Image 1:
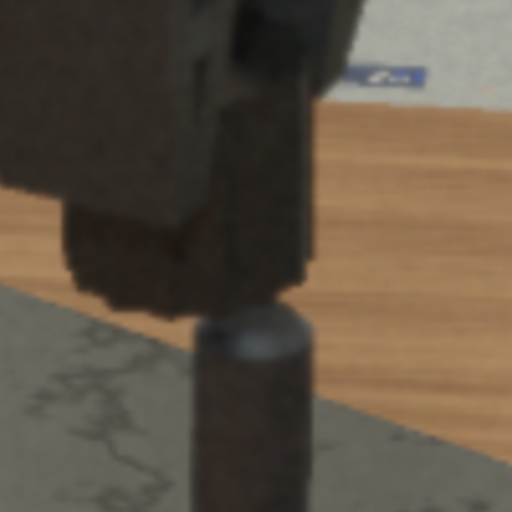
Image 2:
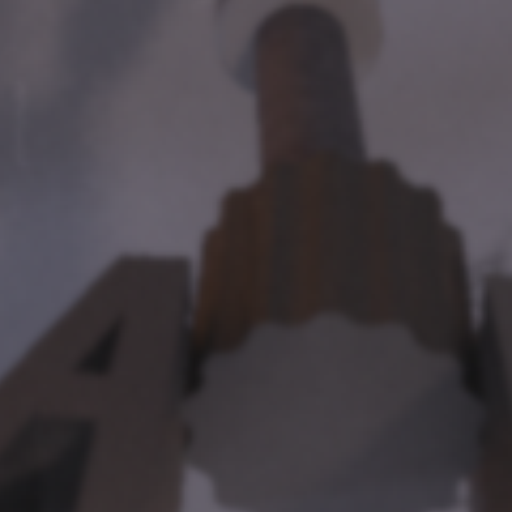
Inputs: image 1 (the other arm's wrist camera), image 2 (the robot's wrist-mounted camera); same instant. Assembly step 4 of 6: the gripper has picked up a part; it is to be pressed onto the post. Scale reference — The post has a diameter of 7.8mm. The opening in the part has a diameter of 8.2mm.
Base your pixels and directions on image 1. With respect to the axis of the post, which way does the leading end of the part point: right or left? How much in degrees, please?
2° right

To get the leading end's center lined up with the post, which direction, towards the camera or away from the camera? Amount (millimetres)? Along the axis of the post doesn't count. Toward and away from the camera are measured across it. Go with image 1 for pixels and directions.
2.0 mm towards

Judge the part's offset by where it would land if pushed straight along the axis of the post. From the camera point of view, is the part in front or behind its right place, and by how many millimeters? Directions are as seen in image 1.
Behind, 2.0 mm

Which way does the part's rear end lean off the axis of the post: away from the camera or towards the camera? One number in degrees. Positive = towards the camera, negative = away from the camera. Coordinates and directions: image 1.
+4

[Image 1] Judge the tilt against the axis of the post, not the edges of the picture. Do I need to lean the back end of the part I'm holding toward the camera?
No.
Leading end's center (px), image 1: (189, 260)
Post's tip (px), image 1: (254, 316)
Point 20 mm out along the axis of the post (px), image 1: (261, 21)
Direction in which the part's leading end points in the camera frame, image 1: [-0.02, 0.87, 0.49]
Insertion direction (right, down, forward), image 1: [-0.05, 0.90, 0.44]
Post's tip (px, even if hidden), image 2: (327, 290)
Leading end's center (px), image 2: (332, 260)
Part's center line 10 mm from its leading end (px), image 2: (332, 374)
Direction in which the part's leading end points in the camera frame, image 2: [0.07, -0.46, 0.88]
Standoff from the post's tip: 2.9 mm
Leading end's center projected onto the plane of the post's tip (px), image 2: (329, 231)
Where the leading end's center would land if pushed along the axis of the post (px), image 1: (188, 302)
